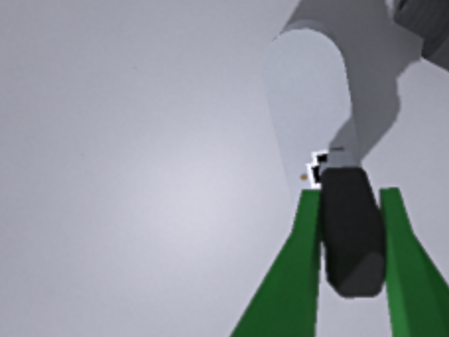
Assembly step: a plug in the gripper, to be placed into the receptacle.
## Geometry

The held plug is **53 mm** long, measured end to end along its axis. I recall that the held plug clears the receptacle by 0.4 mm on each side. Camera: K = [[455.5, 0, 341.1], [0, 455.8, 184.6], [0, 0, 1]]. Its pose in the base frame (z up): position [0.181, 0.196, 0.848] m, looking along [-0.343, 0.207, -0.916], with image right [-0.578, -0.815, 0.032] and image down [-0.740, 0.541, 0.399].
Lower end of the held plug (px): (339, 169)
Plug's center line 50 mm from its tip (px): (358, 266)
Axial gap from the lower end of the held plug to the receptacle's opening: 6 mm
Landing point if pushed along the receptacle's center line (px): (338, 162)
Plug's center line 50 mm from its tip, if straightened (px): (346, 269)

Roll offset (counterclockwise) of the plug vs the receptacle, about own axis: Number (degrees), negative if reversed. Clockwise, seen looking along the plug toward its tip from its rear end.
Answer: -11

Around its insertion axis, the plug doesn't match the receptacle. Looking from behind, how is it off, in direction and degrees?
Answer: Clockwise by 11°

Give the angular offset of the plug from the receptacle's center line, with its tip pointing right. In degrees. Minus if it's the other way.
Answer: -3

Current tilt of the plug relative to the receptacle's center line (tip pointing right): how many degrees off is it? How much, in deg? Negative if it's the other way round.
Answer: -3

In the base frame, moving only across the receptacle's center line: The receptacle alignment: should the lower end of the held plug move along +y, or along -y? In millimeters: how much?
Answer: +y, 3 mm

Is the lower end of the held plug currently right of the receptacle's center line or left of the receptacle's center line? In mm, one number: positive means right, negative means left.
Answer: 2

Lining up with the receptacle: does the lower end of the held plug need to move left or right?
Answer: Left

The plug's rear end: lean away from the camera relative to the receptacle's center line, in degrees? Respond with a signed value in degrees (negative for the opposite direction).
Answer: 0

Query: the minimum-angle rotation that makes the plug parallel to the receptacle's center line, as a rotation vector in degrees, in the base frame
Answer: [-2, 1, 0]

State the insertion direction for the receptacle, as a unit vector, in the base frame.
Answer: [0.00, 0.00, -1.00]

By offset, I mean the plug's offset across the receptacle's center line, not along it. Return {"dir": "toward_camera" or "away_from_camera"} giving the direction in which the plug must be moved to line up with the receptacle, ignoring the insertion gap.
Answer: {"dir": "away_from_camera"}

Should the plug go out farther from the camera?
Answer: Yes
